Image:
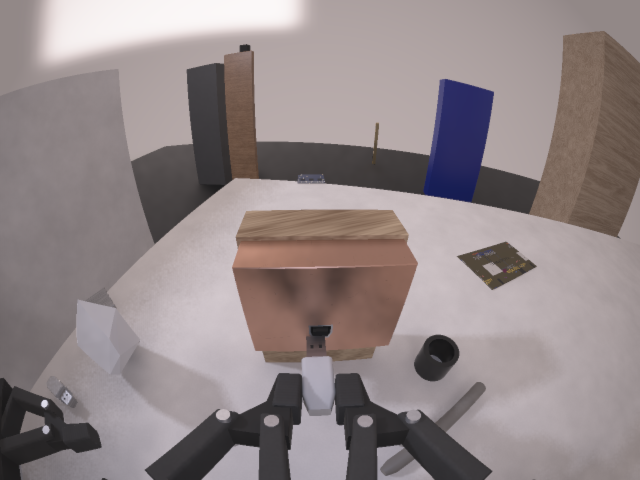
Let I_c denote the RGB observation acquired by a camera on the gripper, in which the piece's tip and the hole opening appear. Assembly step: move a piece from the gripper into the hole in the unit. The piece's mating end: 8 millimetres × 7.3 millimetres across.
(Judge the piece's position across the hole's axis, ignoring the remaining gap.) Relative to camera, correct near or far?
Near

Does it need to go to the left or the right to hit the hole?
right

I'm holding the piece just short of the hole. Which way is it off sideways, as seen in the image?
Left.

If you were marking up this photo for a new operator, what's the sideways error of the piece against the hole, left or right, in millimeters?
Left, 2.4 mm
